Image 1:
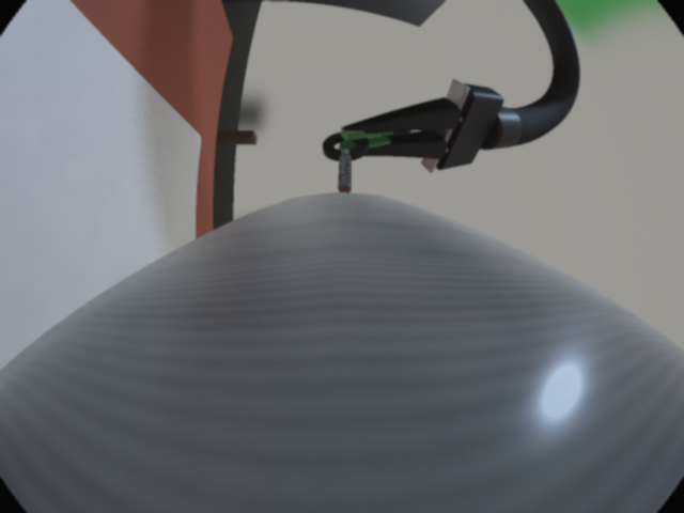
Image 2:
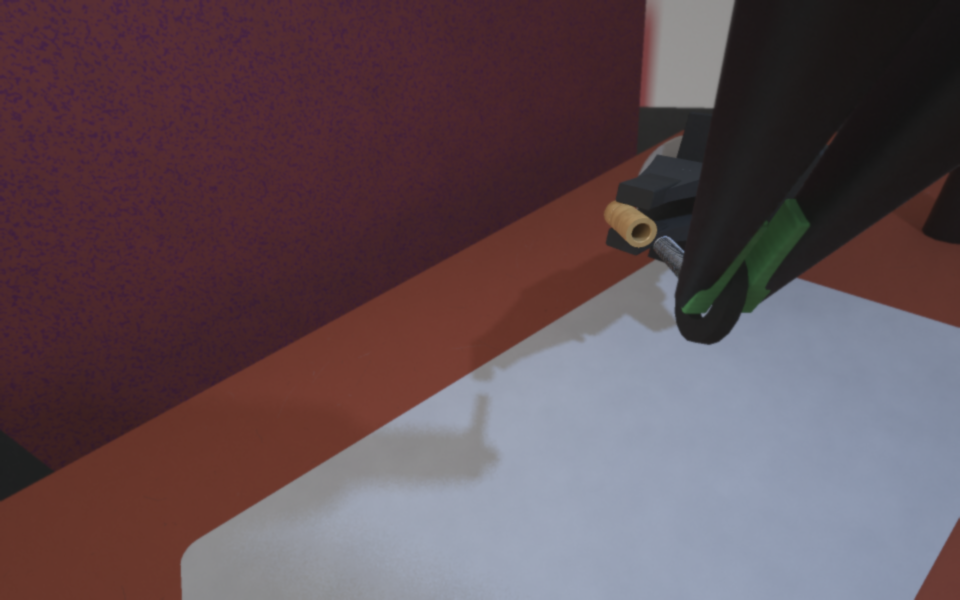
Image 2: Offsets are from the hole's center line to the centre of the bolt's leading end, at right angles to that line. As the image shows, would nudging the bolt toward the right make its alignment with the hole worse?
Yes

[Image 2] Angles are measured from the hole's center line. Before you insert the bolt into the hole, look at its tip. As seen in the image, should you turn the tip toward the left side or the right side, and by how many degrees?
The left side, 6 degrees

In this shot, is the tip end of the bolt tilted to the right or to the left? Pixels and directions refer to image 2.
It's tilted to the right.

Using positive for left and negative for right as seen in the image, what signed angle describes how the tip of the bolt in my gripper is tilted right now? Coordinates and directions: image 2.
-6°

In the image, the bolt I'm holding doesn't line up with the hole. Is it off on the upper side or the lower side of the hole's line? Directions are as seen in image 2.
upper

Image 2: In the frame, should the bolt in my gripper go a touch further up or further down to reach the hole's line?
down

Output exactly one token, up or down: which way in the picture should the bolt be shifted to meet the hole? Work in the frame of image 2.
down
